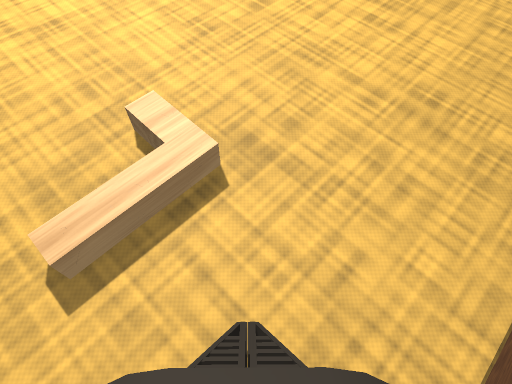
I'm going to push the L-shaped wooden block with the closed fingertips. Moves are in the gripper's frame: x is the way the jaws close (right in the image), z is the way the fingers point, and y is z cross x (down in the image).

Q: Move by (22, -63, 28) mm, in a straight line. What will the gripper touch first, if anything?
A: Nothing

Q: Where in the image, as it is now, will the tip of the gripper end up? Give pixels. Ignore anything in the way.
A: (302, 150)

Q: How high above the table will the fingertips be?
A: 28 mm
